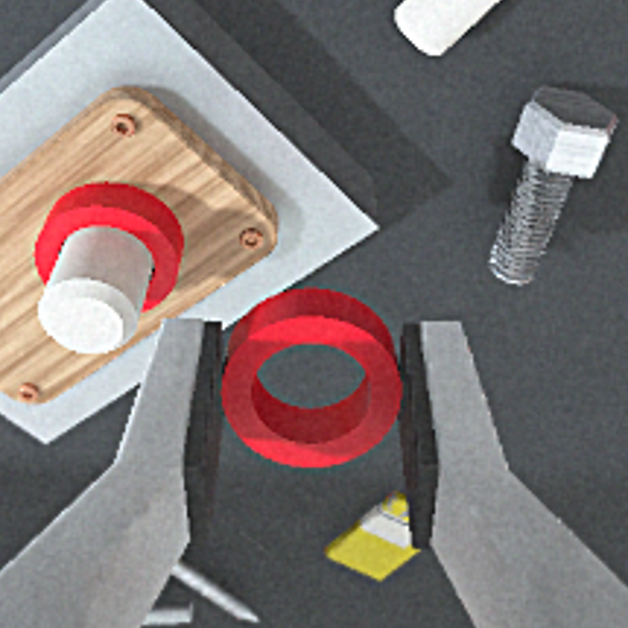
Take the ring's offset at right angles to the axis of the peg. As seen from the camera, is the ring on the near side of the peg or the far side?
near
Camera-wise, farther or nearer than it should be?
Nearer
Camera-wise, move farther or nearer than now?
Farther
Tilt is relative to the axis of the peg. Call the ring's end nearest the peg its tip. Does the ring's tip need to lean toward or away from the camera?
It needs to lean toward the camera.
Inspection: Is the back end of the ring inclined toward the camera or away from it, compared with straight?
The back end is inclined 11° toward the camera.
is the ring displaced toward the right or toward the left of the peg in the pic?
toward the right
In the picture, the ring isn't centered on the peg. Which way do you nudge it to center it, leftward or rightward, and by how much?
Leftward, 36.0 mm
